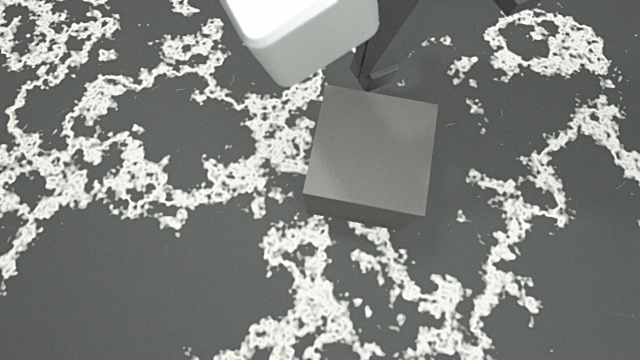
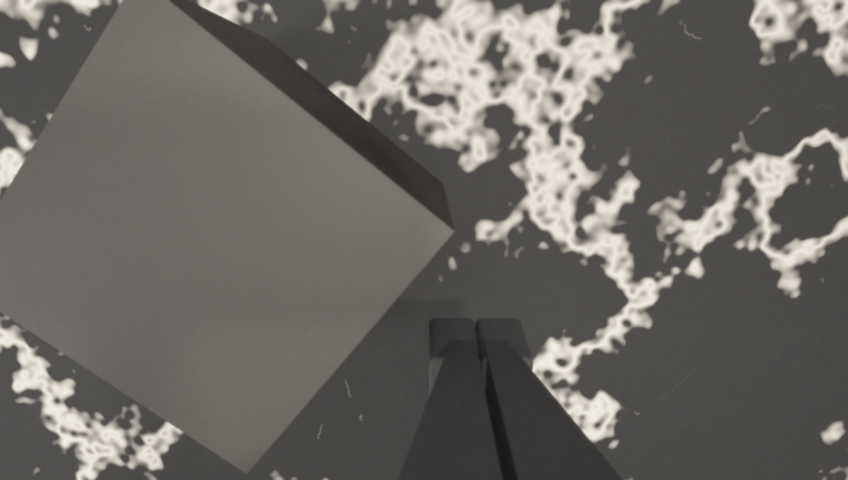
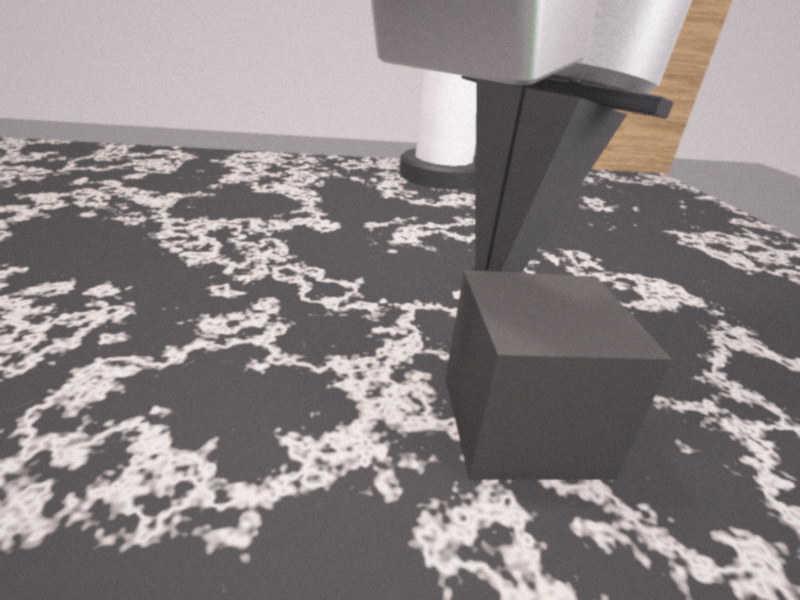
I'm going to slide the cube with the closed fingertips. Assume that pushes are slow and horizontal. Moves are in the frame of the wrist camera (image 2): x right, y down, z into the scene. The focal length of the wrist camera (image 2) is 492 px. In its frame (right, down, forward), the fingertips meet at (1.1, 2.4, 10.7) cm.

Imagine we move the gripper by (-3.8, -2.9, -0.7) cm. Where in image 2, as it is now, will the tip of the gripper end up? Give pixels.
(291, 219)

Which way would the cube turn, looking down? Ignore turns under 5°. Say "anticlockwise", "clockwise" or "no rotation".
anticlockwise

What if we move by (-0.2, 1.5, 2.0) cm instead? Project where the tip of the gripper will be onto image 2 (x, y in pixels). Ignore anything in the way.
(457, 391)
